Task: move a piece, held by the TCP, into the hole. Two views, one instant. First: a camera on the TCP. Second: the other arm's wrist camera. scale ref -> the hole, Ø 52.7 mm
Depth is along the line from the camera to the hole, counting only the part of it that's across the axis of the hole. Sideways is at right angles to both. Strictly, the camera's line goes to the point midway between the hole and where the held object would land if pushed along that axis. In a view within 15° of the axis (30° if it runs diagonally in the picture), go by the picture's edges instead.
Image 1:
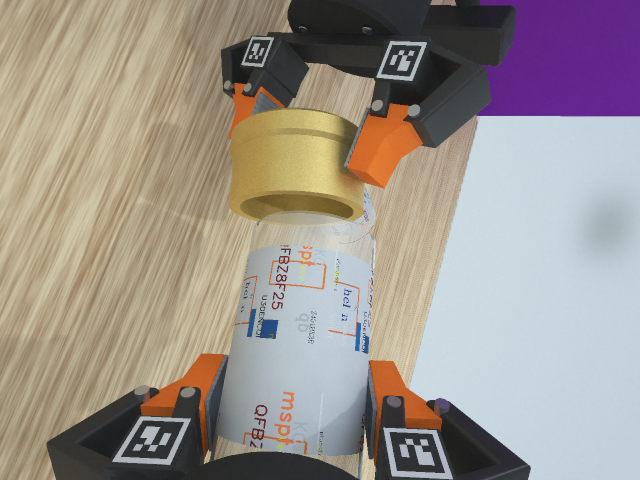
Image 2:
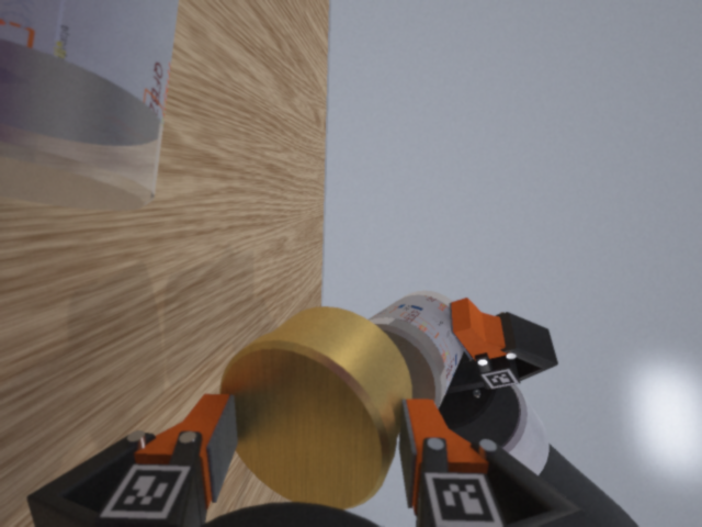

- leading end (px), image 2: [379, 383]
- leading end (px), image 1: [314, 234]
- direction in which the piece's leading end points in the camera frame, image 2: [-0.40, 0.09, -0.91]
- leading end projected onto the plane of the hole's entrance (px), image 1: [315, 204]
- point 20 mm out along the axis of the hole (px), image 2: [355, 354]
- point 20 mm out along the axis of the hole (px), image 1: [295, 254]
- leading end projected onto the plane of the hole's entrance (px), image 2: [369, 401]
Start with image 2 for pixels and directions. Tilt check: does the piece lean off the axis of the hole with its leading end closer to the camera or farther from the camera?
closer
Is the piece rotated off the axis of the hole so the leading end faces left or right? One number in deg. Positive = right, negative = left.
-5
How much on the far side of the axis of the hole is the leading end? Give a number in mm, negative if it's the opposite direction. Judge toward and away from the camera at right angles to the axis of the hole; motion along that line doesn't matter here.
0.1
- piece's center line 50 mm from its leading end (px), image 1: [299, 357]
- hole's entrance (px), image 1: [296, 211]
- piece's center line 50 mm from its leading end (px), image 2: [409, 350]
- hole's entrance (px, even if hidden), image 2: [337, 377]
